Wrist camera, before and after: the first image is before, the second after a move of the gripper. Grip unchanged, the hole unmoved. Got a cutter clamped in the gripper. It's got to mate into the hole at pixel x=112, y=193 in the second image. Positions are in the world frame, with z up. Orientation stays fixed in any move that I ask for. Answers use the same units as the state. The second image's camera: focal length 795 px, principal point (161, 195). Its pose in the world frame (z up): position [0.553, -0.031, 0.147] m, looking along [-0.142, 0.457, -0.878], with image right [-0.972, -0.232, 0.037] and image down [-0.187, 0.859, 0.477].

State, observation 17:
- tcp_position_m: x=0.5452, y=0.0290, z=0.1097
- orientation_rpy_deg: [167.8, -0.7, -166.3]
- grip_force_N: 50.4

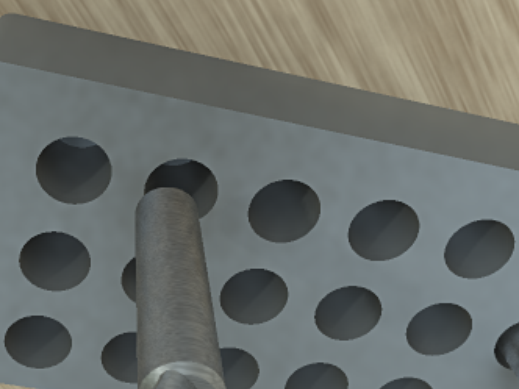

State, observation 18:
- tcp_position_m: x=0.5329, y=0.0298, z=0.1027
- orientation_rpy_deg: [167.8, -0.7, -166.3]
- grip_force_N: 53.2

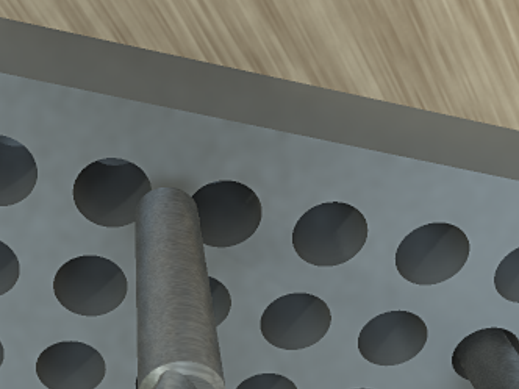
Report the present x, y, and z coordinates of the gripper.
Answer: x=0.5329, y=0.0298, z=0.1027
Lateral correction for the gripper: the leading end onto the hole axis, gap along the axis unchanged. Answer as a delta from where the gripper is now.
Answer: x=0.0083, y=0.0023, z=0.0000
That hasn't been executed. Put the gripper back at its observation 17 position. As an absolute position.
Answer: x=0.5452, y=0.0290, z=0.1097
